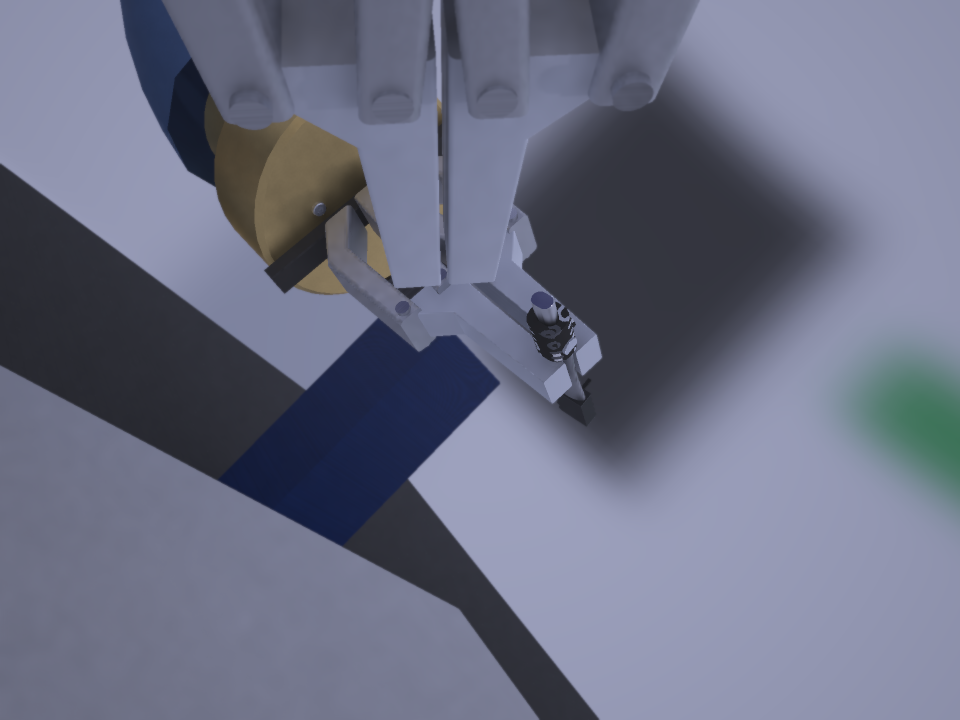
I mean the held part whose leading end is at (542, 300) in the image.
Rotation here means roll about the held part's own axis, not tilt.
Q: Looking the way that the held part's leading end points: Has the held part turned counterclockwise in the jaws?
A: no
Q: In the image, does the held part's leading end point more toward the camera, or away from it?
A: toward
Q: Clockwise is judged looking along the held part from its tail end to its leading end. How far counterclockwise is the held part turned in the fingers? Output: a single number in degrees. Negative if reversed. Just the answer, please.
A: -8
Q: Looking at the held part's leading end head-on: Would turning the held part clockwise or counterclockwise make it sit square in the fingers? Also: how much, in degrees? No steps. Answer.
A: clockwise, 8 degrees
